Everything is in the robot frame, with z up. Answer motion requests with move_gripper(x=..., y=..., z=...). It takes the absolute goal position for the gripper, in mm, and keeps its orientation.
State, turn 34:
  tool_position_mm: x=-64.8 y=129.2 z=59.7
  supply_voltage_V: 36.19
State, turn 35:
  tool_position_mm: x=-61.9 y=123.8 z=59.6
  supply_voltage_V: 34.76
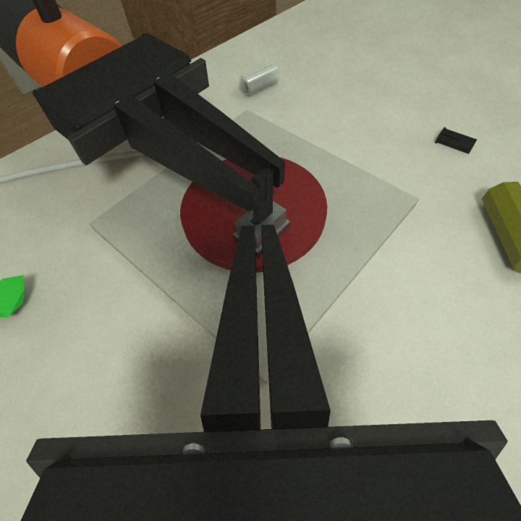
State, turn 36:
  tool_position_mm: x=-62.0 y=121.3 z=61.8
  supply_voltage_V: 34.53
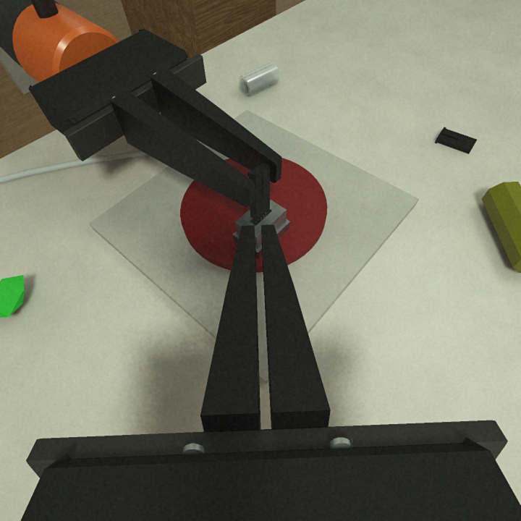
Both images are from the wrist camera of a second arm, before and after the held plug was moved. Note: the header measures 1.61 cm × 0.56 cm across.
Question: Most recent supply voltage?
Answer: 34.53 V

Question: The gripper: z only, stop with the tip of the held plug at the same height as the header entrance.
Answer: move_gripper(x=-62.0, y=121.3, z=56.0)

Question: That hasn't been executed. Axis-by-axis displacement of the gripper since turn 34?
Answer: x=2.8 y=-7.9 z=2.1
